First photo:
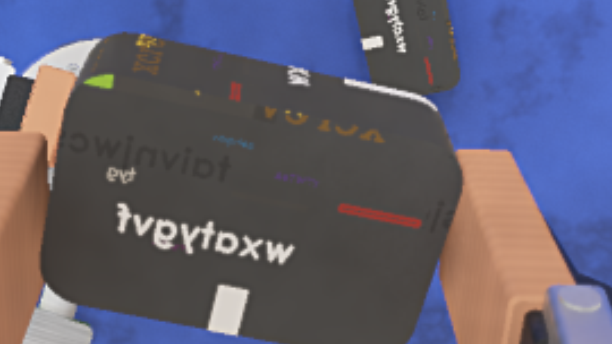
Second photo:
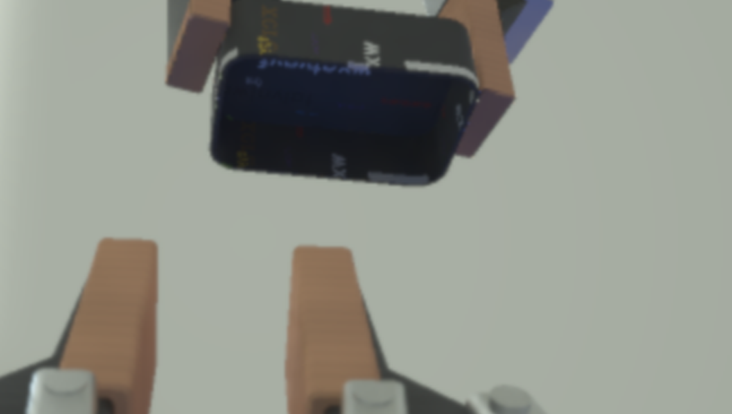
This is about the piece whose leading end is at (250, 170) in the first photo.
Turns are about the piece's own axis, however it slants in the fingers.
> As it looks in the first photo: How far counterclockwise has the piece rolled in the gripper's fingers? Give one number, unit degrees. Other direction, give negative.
-11

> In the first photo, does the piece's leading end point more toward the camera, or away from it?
Away
